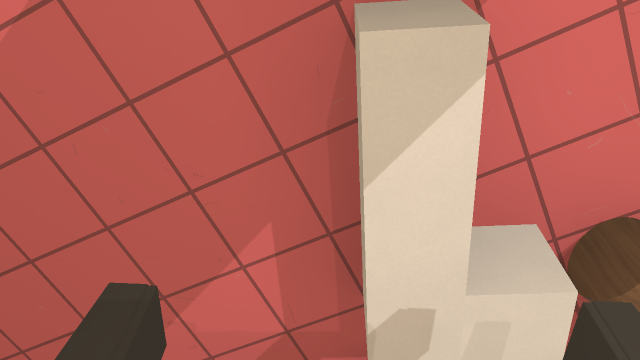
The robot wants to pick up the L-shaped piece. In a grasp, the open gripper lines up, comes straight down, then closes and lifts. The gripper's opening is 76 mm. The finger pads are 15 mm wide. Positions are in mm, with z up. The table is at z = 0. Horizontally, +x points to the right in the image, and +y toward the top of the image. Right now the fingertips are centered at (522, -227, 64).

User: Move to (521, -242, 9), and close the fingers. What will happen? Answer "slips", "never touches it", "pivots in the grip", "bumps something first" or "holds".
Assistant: bumps something first

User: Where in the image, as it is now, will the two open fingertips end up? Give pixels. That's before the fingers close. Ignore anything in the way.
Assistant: (219, 222) and (478, 232)

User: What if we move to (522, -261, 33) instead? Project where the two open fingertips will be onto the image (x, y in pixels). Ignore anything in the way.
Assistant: (214, 329) and (496, 340)

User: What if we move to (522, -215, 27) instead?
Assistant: (200, 168) and (520, 179)

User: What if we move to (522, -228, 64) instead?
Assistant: (164, 321) and (569, 337)
